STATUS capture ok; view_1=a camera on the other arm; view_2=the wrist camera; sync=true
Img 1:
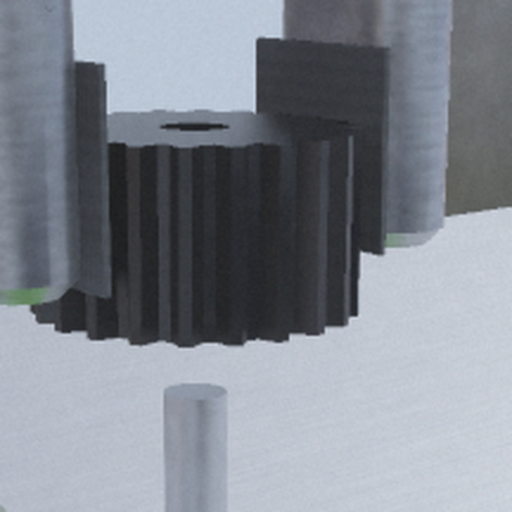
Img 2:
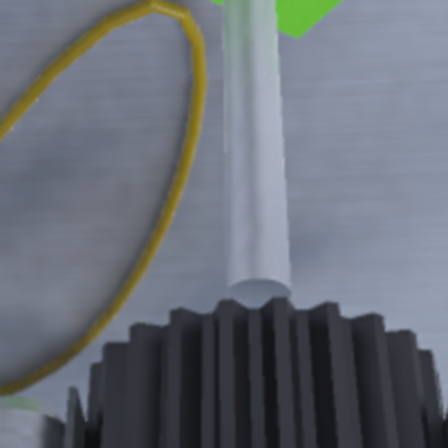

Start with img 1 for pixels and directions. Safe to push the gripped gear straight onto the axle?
Yes. It's lined up and straight, so push it straight on.
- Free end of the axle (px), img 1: (195, 391)
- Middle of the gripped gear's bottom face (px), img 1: (194, 308)
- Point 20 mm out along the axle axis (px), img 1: (193, 197)
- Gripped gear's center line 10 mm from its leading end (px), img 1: (194, 210)
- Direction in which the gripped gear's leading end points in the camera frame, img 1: [0.00, 0.96, 0.29]
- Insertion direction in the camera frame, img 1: [0.00, 0.96, 0.29]
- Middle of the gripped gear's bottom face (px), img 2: (262, 380)
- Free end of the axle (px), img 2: (258, 294)
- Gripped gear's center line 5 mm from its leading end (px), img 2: (265, 435)
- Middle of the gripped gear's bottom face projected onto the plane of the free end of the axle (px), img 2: (260, 293)
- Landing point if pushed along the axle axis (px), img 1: (195, 390)
